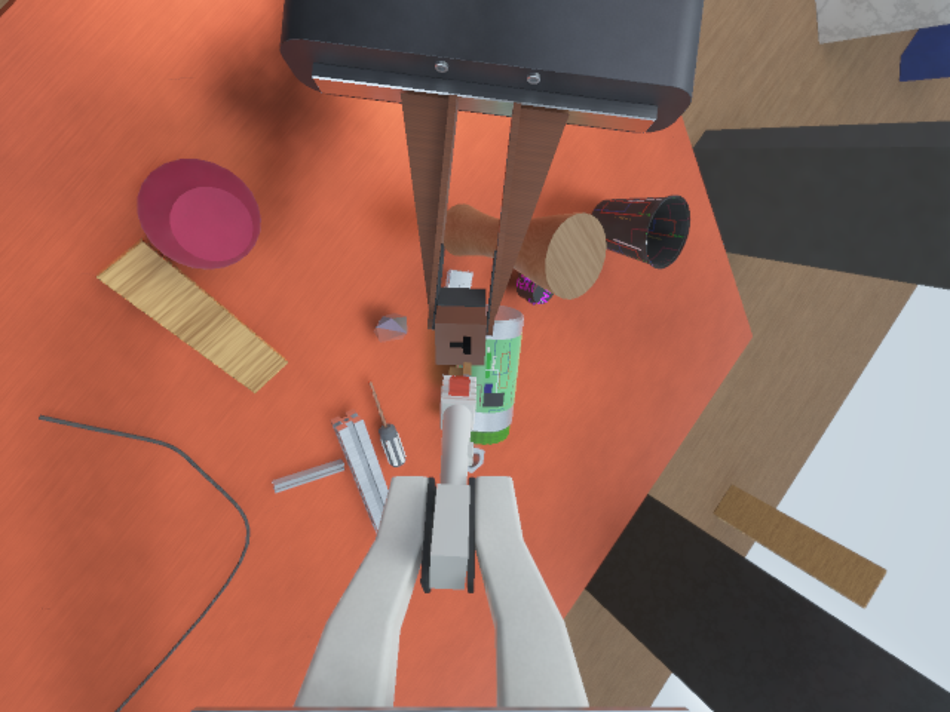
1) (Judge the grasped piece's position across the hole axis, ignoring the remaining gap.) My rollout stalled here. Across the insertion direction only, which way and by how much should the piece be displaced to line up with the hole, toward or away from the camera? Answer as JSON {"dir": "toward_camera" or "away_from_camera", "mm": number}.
{"dir": "toward_camera", "mm": 4.7}

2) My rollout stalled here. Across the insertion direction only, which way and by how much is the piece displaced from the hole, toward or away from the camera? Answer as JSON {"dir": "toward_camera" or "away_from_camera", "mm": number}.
{"dir": "away_from_camera", "mm": 4.7}

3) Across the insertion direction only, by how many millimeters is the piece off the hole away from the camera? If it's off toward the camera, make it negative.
+4.7 mm
